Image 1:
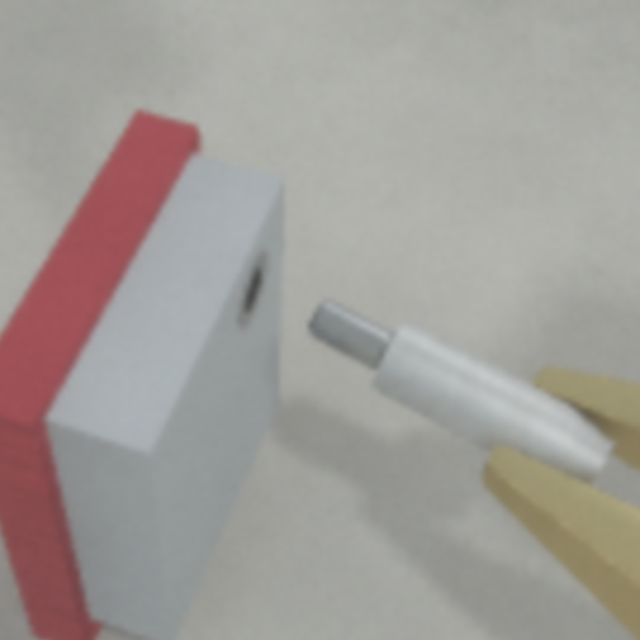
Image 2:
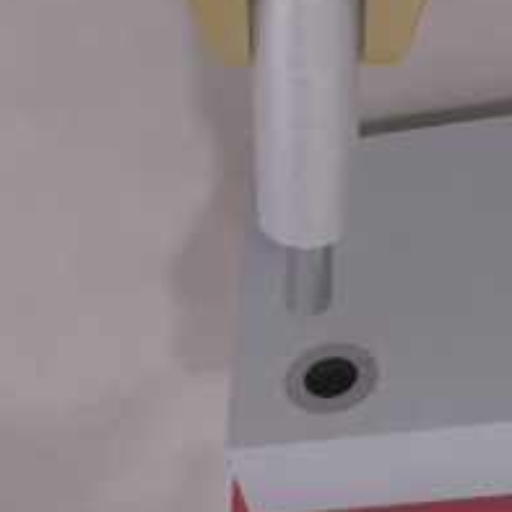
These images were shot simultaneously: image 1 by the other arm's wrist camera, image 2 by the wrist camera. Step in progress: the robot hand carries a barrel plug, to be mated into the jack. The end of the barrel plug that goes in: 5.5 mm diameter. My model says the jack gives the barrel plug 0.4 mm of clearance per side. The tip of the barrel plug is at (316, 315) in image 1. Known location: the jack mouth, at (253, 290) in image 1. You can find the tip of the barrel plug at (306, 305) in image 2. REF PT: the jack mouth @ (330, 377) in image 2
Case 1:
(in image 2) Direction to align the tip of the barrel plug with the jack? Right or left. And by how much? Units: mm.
right, 0.7 mm

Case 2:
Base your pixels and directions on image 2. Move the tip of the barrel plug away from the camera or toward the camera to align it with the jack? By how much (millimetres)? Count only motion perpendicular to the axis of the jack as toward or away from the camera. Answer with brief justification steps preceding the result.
Image 2: tip at (306, 305), jack at (330, 377)
Image 1: tip at (316, 315), jack at (253, 290)
Let g be the gap along the axis, d the offset away from image 2's camera, and s the offset to the right in image 2
s ≈ -0.7 mm
In image 2 it looks 8.2 mm out along the axis: 0.7 g + 0.72 d = 8.2
In image 1 it looks 8.8 mm out along the axis: 0.98 g + 0.2 d - 0.09 s = 8.8
Solving: g = 8.2 mm, d = 3.4 mm
=> toward, 3.4 mm

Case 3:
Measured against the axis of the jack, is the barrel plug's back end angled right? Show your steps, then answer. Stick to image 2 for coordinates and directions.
Tip at (306, 305)
30 mm back along its center line: (306, 31)
If it were straight, that would be at (242, 51)
The difference has a component of 67.5 px right
At about 11.46 px/mm, that's 67.5 / 11.46 = 5.9 mm
Its back end leans asin(5.9 / 30) = 11° that way, so its tip points left
=> yes

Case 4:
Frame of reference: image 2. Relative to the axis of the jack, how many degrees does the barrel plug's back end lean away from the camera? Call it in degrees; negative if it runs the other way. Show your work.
If it were straight, the barrel plug would be seen about 48° from end-on
It's seen about 51° from end-on
Its back end leans 51 - 48 = 3° away from the camera, so its tip points toward the camera
=> +3
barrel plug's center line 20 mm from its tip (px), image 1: (453, 388)
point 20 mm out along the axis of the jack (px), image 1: (402, 334)
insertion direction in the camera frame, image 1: [-0.93, -0.28, 0.23]
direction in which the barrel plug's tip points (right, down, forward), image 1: [-0.85, -0.46, 0.27]
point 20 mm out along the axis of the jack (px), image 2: (296, 238)
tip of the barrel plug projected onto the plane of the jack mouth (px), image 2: (320, 358)
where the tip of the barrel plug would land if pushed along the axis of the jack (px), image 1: (256, 297)
